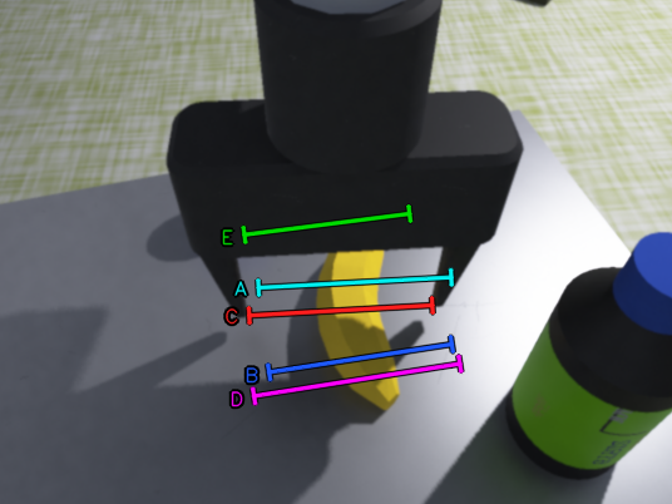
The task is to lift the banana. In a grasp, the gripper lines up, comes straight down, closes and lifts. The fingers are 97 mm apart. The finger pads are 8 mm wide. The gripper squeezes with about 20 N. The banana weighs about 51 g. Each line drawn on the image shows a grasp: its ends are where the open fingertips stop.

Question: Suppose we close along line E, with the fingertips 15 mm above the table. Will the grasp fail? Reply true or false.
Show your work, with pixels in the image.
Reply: Open fingertips: [244, 234] and [409, 213]
Way in: clear.
Between the pads: nothing. They close 4 mm to the side of it.
Answer: true
